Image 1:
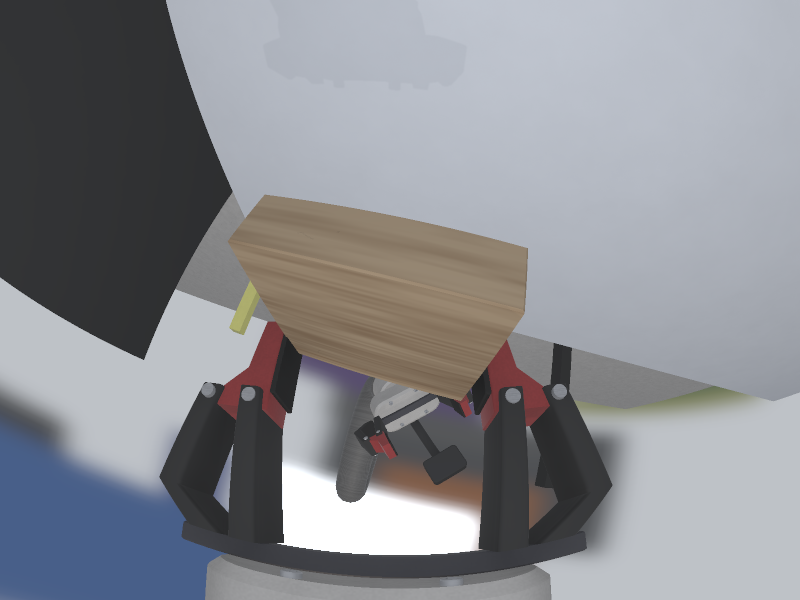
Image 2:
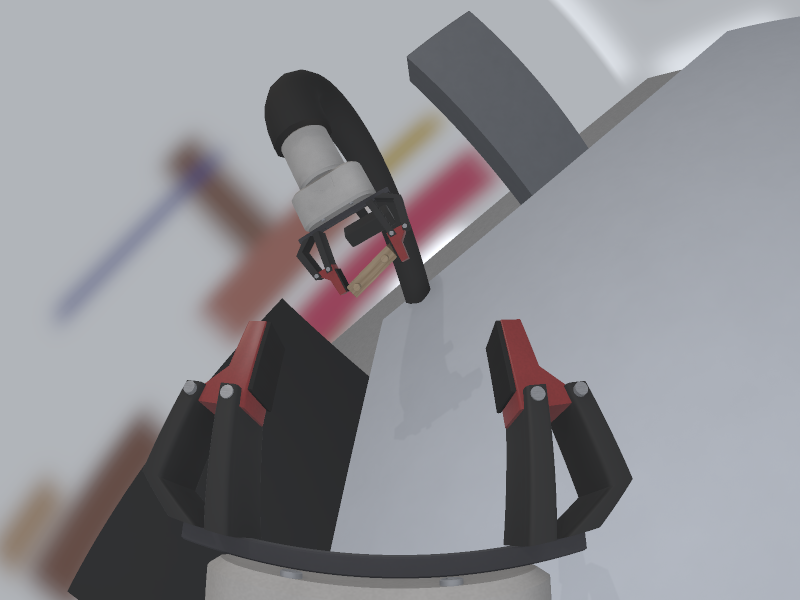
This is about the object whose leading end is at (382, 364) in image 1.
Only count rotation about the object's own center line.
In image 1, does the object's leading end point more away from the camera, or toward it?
away

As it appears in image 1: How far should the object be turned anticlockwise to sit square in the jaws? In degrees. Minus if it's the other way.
17

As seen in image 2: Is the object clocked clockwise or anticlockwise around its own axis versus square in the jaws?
anticlockwise
